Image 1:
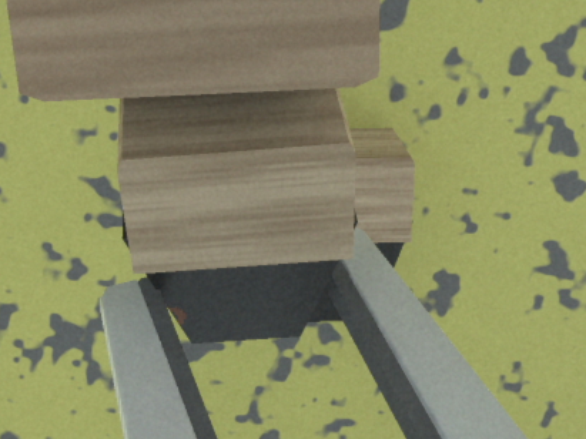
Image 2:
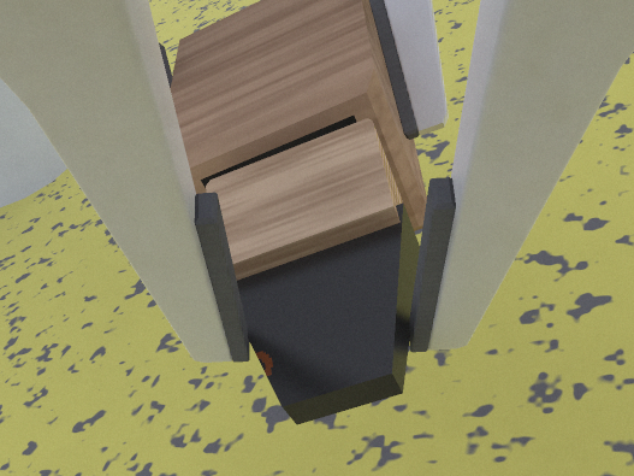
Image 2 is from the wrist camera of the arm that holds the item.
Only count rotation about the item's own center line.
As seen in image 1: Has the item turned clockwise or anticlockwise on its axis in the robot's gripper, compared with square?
Clockwise
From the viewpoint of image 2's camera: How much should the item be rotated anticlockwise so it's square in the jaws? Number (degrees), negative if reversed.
-18
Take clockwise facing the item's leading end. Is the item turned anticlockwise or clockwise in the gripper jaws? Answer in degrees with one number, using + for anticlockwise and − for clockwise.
-18
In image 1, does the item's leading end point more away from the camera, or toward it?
Toward
